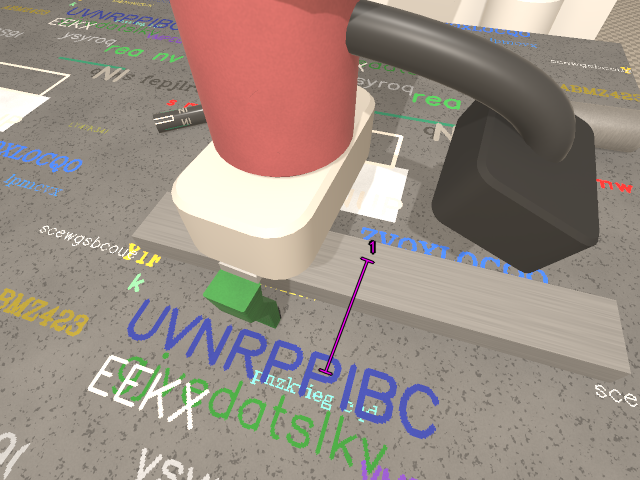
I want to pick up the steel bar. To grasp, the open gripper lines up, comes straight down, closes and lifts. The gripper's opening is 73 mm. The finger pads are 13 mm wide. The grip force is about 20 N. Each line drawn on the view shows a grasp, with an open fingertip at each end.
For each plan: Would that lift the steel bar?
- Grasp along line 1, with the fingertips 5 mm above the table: No.
